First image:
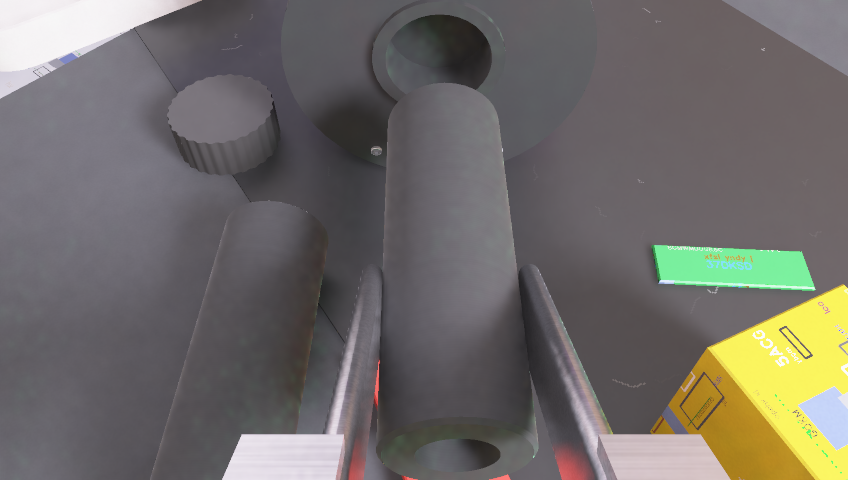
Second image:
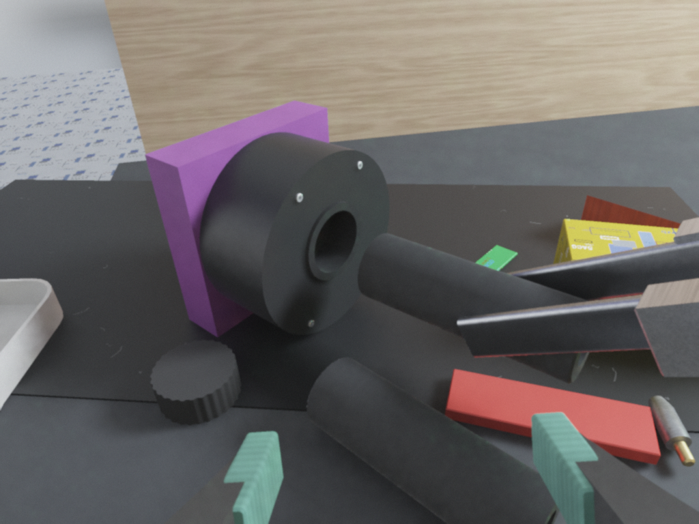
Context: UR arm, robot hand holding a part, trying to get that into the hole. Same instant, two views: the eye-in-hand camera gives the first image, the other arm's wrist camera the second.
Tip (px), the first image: [443, 128]
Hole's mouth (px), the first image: [438, 61]
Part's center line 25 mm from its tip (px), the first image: [445, 181]
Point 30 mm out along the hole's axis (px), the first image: [440, 118]
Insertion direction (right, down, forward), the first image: [0.00, -0.79, 0.62]
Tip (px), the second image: [378, 265]
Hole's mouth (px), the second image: [336, 242]
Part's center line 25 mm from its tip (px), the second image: [416, 279]
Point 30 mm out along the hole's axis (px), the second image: [378, 259]
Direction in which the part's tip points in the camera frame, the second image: [-0.78, -0.31, 0.54]
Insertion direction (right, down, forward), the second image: [-0.78, -0.33, 0.53]
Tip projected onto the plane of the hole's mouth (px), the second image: [338, 248]
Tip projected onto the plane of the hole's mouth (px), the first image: [441, 73]
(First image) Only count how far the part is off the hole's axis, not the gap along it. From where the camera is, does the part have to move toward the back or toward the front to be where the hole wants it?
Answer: front
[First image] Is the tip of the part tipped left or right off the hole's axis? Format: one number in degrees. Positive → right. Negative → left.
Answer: -1
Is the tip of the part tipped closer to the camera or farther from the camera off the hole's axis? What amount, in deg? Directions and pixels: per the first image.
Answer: 1° farther
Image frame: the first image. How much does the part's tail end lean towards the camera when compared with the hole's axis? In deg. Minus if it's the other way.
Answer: 1
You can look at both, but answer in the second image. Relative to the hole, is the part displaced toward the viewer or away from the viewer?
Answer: Away from the viewer
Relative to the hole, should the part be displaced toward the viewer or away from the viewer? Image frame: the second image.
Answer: Toward the viewer
